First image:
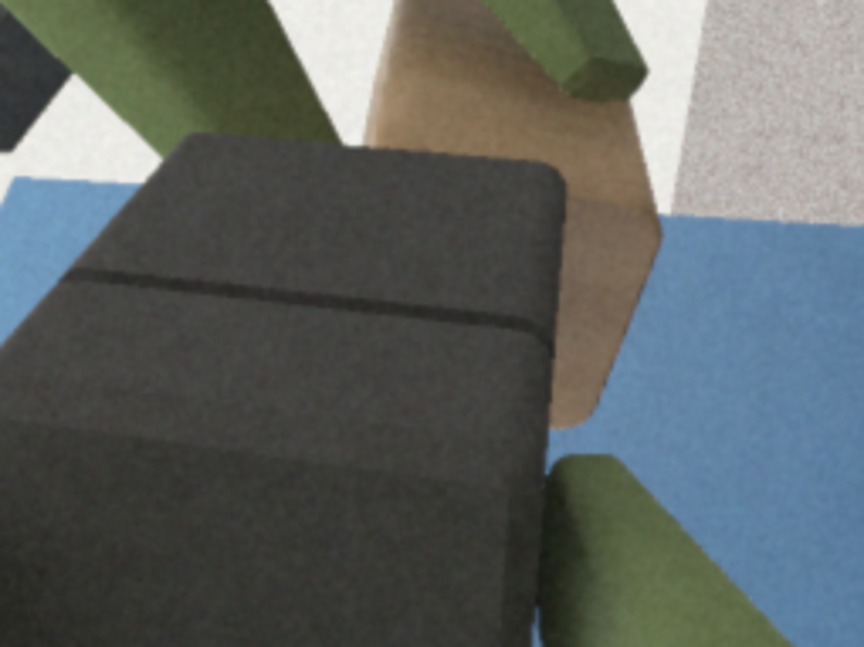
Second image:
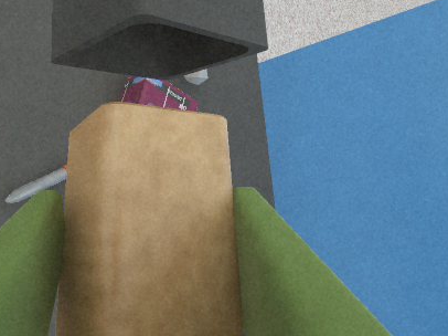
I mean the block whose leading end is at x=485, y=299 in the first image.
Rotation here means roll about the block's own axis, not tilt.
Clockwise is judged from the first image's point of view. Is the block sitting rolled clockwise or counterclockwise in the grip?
Counterclockwise

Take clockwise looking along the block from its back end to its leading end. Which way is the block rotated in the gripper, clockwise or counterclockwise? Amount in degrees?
27° clockwise
